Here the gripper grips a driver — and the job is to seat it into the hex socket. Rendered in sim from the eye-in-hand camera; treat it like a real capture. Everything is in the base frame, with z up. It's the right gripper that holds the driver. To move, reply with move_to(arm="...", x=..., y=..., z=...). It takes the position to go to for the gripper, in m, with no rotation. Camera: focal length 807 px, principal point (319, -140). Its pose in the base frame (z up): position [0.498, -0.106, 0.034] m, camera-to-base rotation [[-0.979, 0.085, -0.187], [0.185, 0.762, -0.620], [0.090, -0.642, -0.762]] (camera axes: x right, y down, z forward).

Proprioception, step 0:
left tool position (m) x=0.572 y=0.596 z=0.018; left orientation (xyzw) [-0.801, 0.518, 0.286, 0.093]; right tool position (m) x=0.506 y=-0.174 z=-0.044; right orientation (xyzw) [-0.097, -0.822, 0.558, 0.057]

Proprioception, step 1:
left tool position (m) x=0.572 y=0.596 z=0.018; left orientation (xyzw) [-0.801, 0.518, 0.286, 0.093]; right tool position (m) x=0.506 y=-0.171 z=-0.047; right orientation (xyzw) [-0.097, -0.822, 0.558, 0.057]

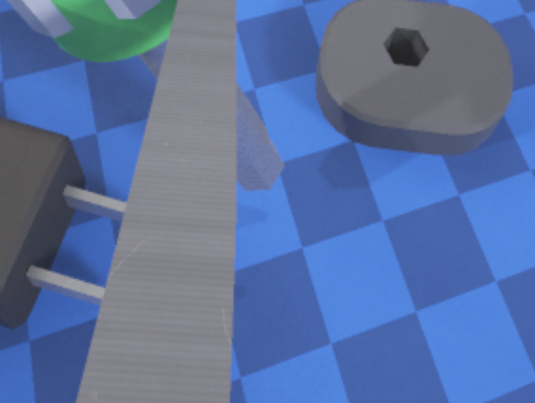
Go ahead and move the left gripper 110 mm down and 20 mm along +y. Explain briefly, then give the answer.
Now at x=0.572 y=0.596 z=0.018
Move by x=0.000 y=0.020 z=-0.110
x: 0.572 + 0.000 = 0.572
y: 0.596 + 0.020 = 0.616
z: 0.018 - 0.110 = -0.092
=> move_to(arm="left", x=0.572, y=0.616, z=-0.092)
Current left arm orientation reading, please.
[-0.801, 0.518, 0.286, 0.093]
